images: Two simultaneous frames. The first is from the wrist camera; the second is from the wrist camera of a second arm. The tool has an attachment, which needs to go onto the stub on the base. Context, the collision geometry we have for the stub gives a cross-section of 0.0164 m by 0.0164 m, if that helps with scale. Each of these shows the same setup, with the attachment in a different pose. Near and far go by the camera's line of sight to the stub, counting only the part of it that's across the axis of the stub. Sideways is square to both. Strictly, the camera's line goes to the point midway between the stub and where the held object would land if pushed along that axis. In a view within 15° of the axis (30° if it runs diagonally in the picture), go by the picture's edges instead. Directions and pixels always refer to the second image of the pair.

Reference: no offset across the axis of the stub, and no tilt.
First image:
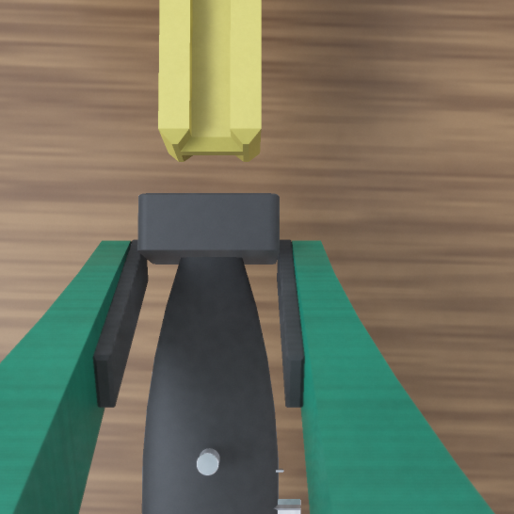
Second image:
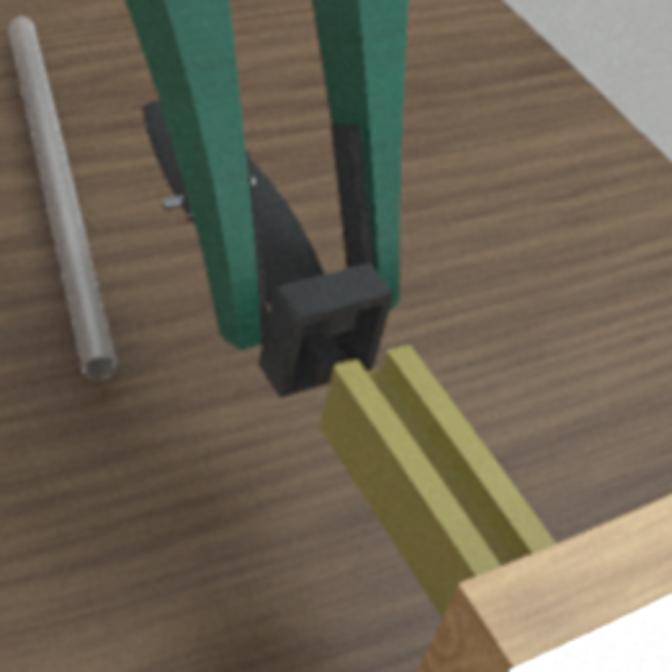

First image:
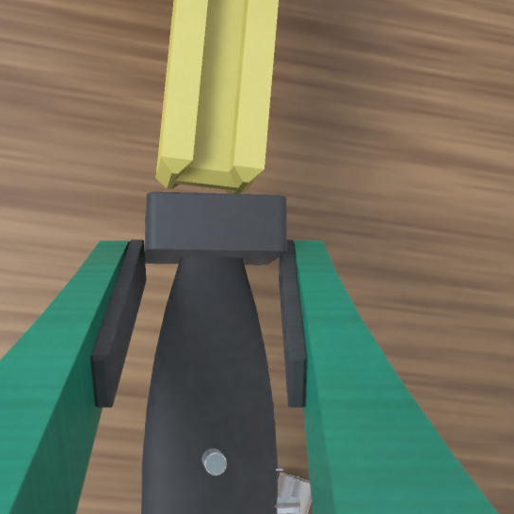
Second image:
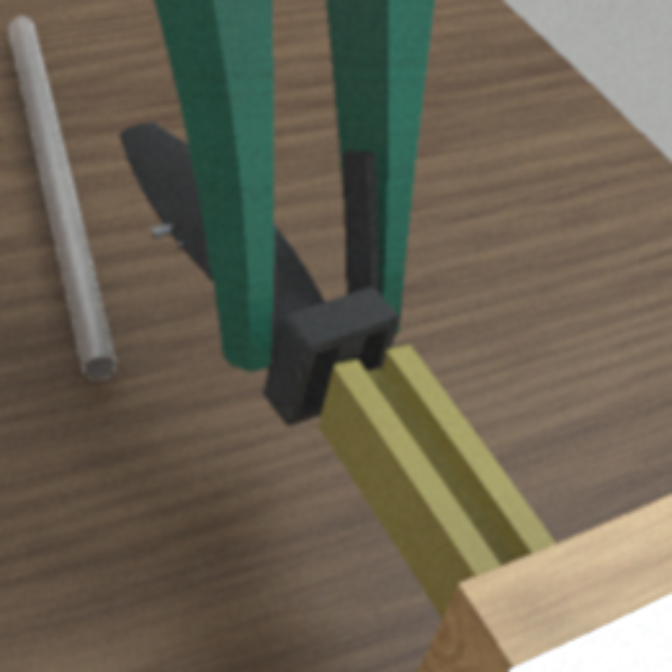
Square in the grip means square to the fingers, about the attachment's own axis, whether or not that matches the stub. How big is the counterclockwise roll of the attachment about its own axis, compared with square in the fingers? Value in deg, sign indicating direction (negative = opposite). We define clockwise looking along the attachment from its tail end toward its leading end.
-8

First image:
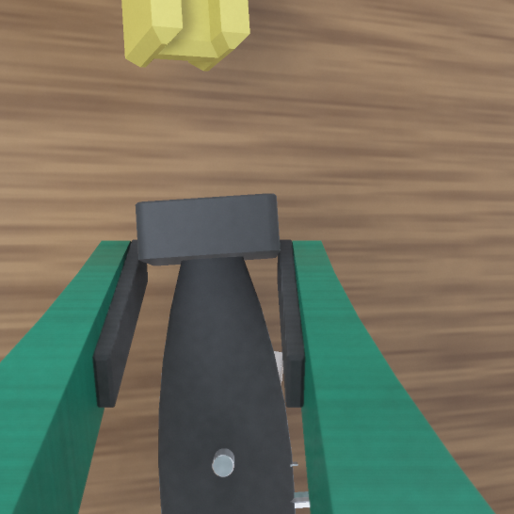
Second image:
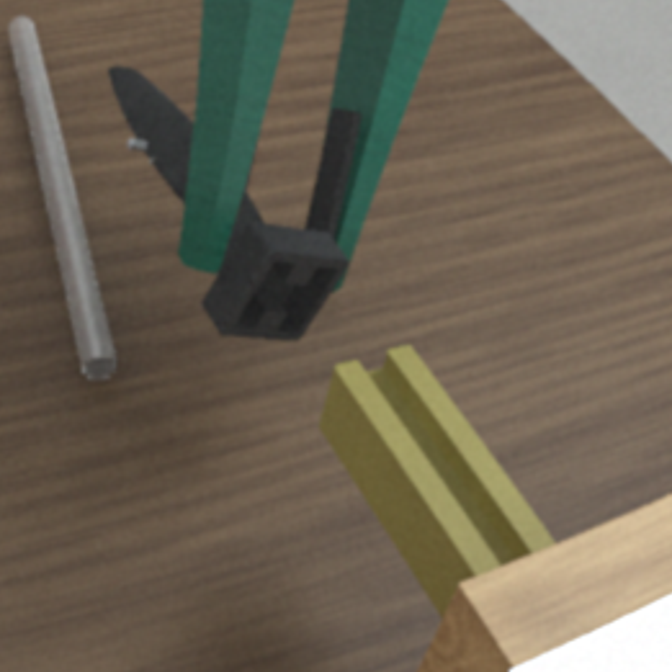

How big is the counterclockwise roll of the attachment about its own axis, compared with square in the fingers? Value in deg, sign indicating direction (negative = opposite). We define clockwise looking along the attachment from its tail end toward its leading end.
0

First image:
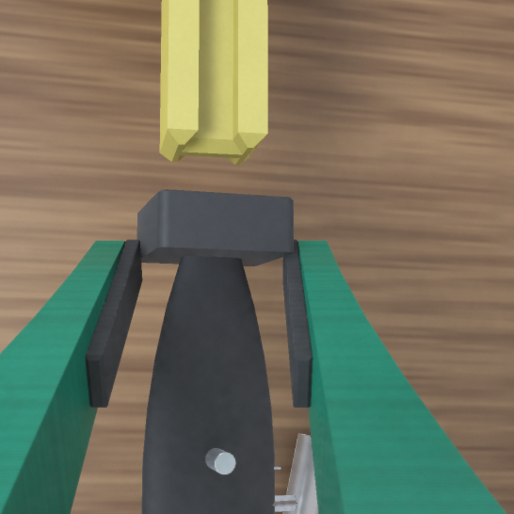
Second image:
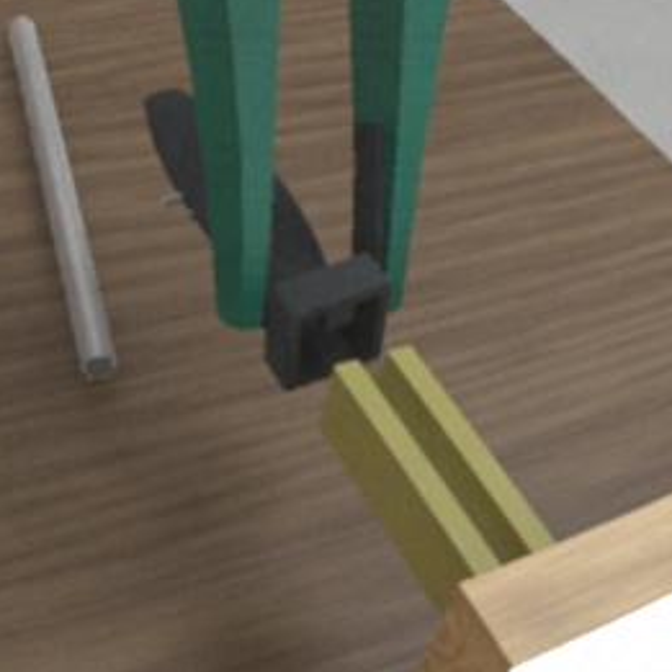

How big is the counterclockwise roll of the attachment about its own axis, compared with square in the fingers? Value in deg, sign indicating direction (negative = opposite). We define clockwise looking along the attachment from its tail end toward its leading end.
-17
